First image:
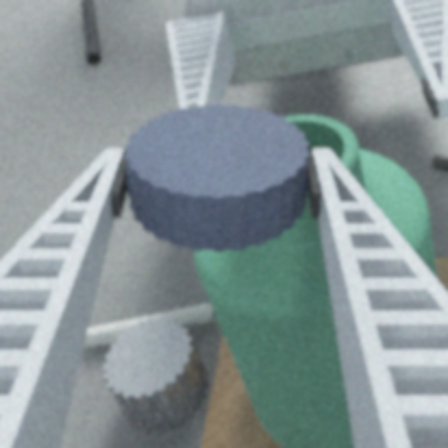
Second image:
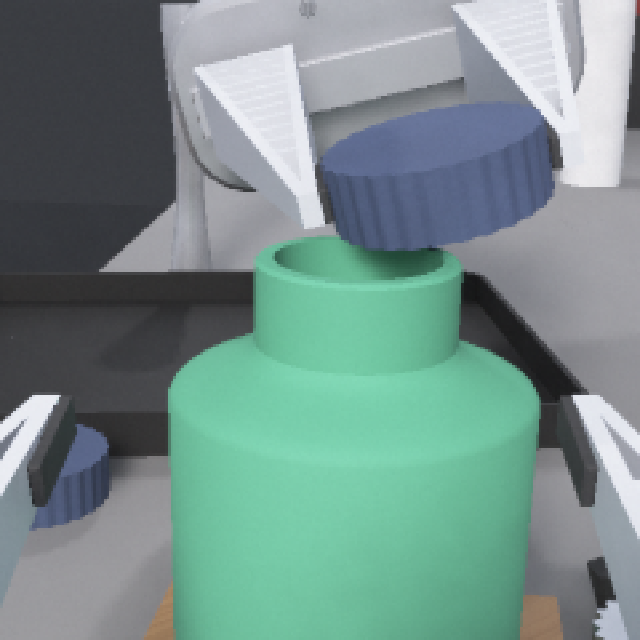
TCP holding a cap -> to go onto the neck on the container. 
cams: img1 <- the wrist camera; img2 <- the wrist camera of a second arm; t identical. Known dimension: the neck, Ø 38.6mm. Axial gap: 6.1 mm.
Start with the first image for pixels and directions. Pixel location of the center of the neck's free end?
(288, 154)
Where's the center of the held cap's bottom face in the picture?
(218, 195)
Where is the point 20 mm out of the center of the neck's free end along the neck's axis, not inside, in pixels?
(272, 94)
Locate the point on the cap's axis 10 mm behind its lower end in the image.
(217, 161)
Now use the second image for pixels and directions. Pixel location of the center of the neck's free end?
(358, 257)
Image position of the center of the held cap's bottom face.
(443, 206)
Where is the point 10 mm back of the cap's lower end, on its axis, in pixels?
(434, 159)
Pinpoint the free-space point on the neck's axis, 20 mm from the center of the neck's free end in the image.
(362, 149)
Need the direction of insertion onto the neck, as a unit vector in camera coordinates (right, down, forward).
[-0.03, 0.95, 0.30]
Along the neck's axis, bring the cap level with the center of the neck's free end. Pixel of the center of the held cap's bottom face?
(441, 236)
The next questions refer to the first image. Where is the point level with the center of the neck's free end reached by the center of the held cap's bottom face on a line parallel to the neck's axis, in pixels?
(224, 212)
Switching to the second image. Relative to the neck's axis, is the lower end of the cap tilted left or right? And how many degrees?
right, 14 deg
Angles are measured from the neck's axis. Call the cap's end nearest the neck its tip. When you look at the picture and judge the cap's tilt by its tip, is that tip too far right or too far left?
The tip is too far right.
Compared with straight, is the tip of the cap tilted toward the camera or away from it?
The tip is tilted 8° away from the camera.
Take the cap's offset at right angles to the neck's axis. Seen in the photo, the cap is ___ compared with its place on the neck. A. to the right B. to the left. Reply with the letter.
A
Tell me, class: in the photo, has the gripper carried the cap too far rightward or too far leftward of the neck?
It has carried it too far rightward.
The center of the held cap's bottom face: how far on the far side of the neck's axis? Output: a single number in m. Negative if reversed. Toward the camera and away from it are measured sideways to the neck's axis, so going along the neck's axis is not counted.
0.0210
